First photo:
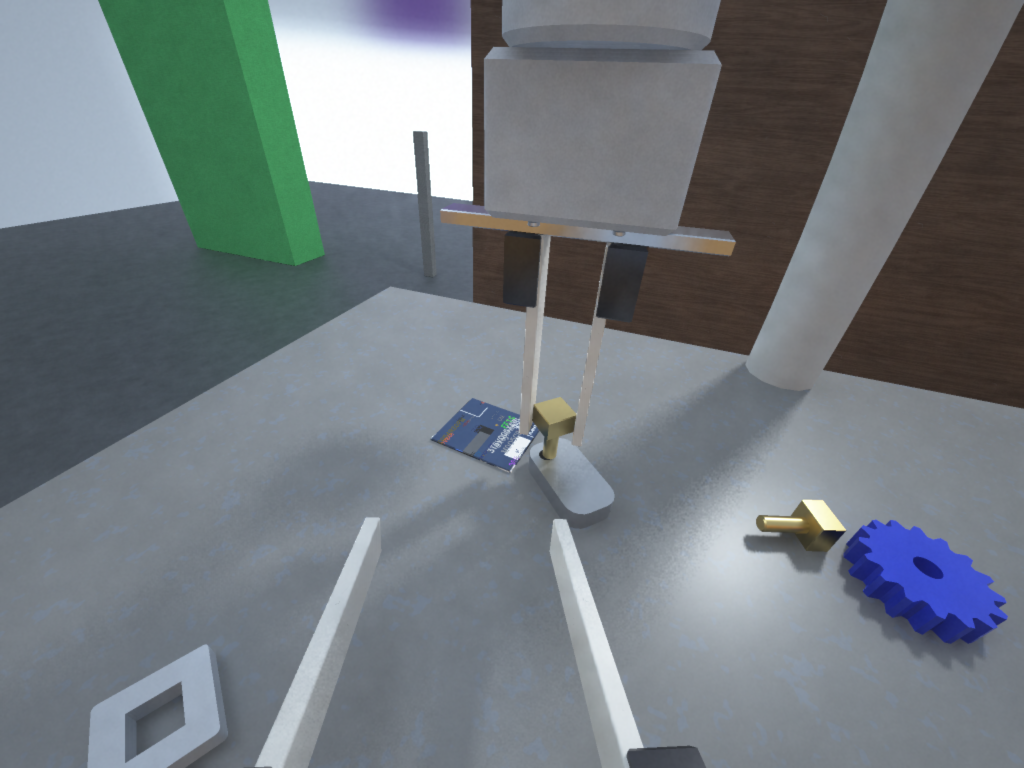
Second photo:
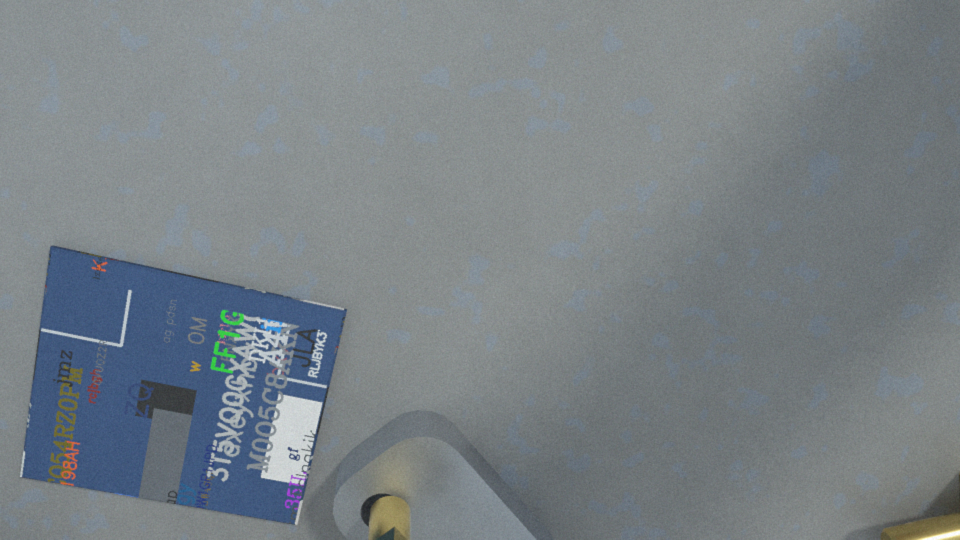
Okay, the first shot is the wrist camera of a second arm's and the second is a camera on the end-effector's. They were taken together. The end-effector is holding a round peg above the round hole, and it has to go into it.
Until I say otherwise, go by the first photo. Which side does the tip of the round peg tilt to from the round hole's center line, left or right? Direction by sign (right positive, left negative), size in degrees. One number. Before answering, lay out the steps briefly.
Tip at [549, 454]
30 mm back along its center line: [554, 419]
If it were straight, that would be at [554, 418]
The difference has a component of 0.5 px left
At about 1.71 px/mm, that's 0.5 / 1.71 = 0.3 mm
Its back end leans asin(0.3 / 30) = 1° that way, so its tip points right
Answer: 1
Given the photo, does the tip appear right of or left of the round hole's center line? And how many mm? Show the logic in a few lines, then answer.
Tip at [549, 454], round hole at [546, 454]
Gap along the axis ≈ 0.2 mm
Pushed straight in, it lands at [549, 455]
Its miss has a component of 3.0 px right
Scale that way ≈ 1.58 px/mm
Offset = 3.0 / 1.58 = 1.9 mm
Answer: 1.9 mm right
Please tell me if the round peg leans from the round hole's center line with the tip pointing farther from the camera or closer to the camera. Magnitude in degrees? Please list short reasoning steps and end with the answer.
If it were straight, the round peg would be seen about 46° from end-on
It's seen about 44° from end-on
Its back end leans 46 - 44 = 2° closer to the camera, so its tip points farther from the camera
Answer: 2° farther
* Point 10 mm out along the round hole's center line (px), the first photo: [547, 443]
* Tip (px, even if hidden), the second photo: [390, 511]
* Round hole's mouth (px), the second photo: [381, 512]
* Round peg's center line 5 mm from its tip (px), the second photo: [389, 524]
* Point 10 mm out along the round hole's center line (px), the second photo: [380, 538]
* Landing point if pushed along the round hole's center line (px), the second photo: [390, 510]
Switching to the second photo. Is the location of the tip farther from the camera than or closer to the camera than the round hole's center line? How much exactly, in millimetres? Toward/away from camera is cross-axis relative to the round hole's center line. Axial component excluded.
0.3 mm closer
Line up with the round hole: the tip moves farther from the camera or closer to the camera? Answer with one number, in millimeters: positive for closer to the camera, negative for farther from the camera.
-0.3
